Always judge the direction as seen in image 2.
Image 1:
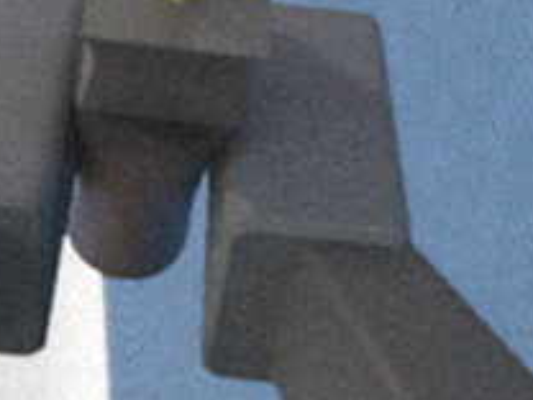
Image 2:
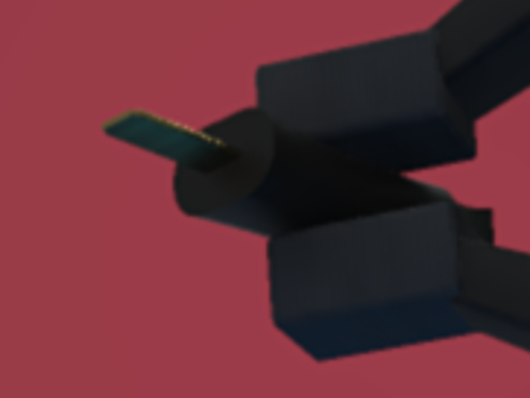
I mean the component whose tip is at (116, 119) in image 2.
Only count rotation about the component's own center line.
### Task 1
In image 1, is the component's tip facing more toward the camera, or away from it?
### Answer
Away
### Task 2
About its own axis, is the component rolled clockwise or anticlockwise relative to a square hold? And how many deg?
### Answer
0 degrees
